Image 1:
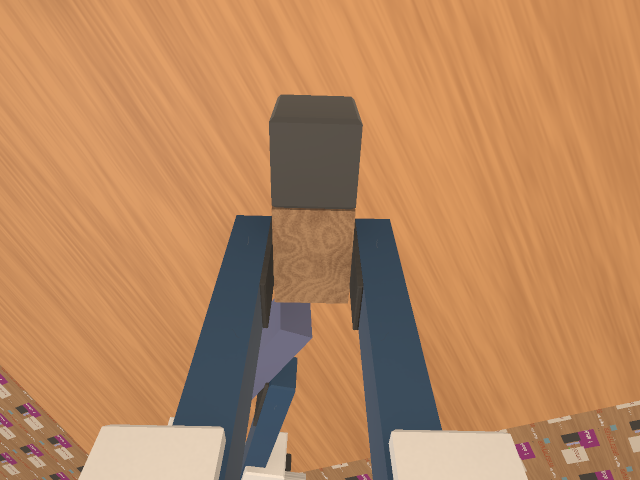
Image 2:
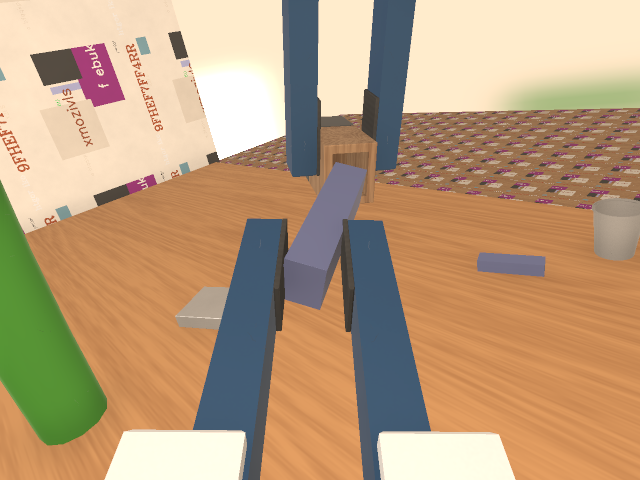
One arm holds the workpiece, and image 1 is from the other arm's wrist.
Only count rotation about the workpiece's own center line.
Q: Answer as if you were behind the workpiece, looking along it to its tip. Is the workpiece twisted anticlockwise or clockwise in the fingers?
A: Clockwise
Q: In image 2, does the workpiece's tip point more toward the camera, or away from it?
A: Away
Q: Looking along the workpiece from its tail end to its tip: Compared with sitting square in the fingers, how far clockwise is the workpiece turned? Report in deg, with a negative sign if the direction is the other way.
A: 6
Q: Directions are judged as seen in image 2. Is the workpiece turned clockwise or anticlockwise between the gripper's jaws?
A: Clockwise
